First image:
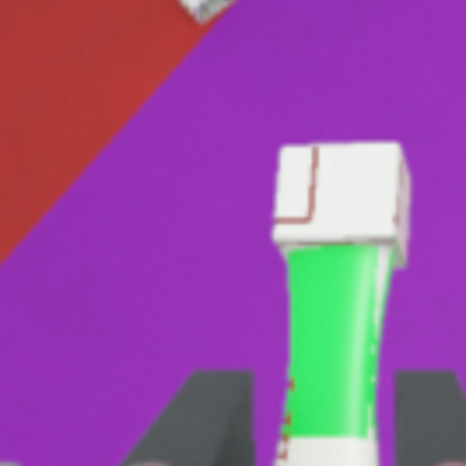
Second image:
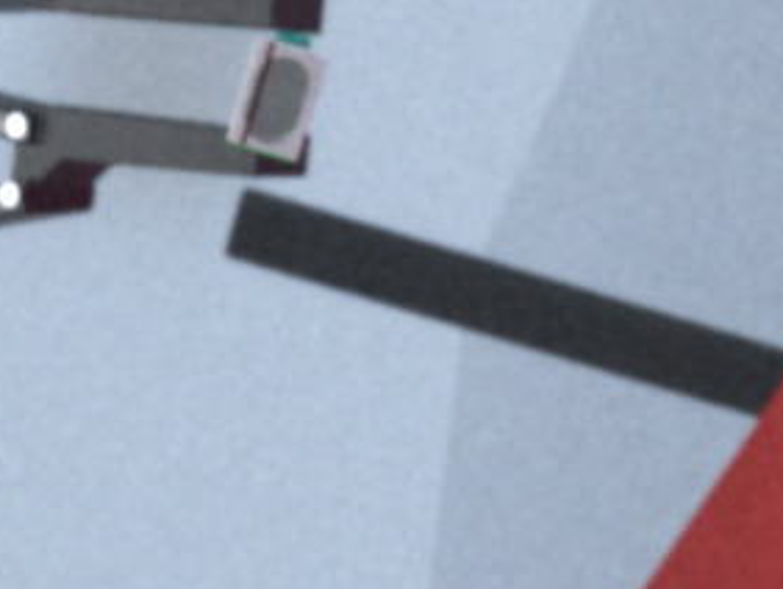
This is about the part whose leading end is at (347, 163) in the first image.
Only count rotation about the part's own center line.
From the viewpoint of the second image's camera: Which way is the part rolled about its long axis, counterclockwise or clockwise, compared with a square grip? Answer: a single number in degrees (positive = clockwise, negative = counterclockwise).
11
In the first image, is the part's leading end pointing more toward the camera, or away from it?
away
